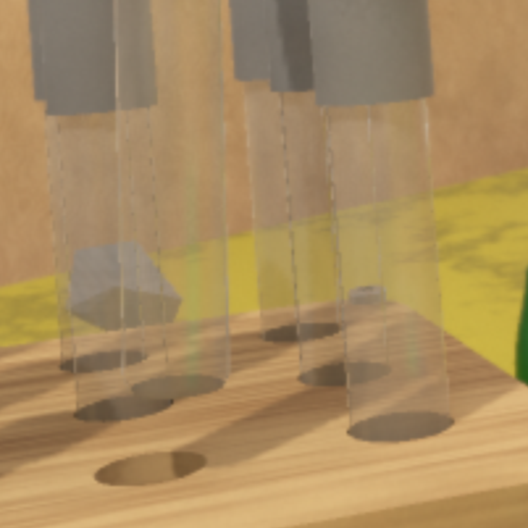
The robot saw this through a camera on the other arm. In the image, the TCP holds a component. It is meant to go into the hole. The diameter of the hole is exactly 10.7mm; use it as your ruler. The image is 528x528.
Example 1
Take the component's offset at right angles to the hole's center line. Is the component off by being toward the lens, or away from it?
Toward the lens, 1.9 mm.
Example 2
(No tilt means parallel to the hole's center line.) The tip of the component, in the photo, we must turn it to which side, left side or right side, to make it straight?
right
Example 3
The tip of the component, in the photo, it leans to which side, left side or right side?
left
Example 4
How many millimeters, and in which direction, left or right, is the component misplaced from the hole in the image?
3.0 mm, right
